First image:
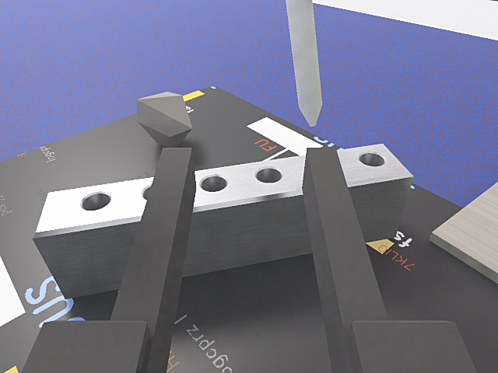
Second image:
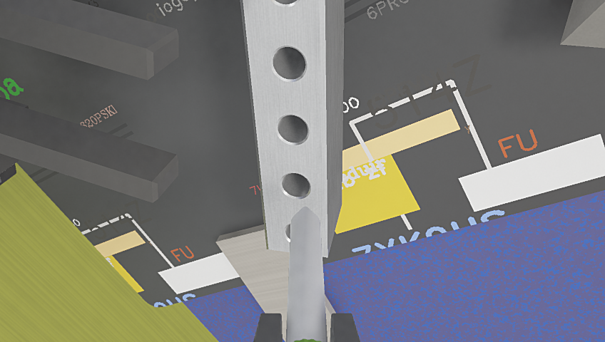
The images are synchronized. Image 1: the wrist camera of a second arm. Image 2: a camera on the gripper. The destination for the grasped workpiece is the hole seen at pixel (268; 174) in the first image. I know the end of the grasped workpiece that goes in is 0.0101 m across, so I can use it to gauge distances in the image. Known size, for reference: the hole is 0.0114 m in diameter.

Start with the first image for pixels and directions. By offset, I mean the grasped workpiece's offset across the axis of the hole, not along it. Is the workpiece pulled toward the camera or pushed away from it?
pushed

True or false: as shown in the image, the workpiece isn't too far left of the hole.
True

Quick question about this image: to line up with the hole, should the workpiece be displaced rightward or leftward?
It should be displaced leftward.

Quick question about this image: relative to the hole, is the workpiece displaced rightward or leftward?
It's displaced rightward.

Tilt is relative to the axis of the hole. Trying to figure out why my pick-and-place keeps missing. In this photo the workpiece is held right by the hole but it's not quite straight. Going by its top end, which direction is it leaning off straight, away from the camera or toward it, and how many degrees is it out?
Away from the camera, 11°

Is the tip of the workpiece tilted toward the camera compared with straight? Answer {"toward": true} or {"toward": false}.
{"toward": true}

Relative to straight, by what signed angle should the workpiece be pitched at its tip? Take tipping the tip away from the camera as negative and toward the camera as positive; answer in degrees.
-11°

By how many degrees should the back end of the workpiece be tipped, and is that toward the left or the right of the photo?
10°, toward the right.
